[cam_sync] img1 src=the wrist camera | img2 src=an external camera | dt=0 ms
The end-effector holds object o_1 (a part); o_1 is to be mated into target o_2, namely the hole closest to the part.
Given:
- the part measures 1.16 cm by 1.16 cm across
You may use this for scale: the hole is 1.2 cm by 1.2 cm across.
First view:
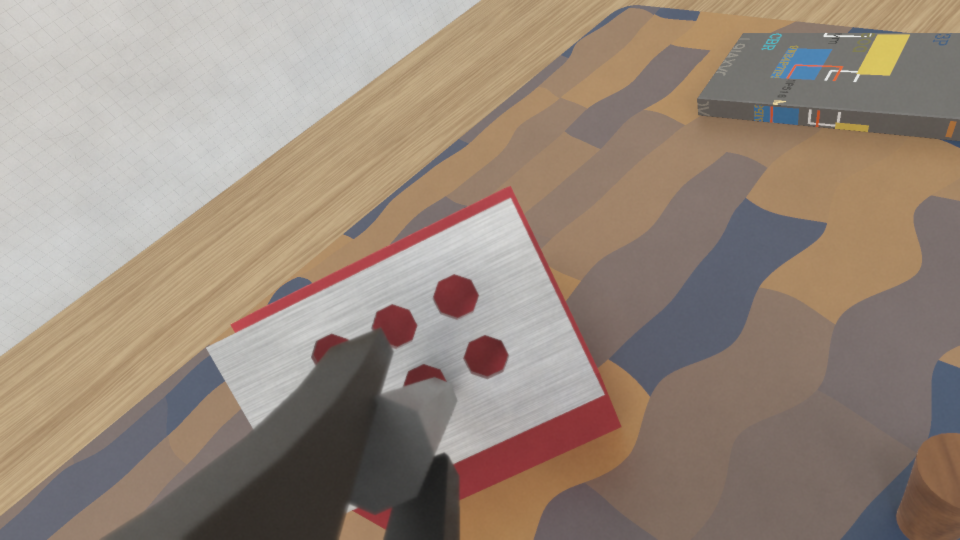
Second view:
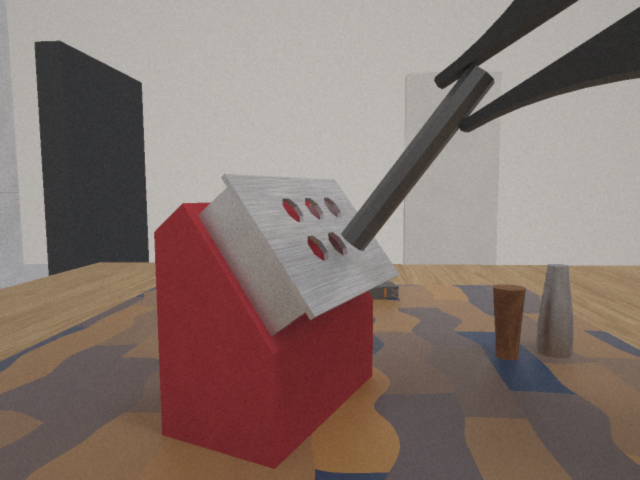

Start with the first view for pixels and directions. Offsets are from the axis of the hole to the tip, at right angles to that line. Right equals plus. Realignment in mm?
-3.5 mm
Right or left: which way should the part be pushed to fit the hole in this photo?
It should be pushed to the left.
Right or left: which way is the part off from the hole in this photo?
It's off to the right.
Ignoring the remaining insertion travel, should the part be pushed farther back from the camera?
No.
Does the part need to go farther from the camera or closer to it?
Closer to the camera, by 1.3 mm.
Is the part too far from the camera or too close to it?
Too far from the camera, by 1.3 mm.
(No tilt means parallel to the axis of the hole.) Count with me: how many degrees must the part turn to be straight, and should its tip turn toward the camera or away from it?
19 degrees, toward the camera.
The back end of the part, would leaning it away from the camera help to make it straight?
Yes
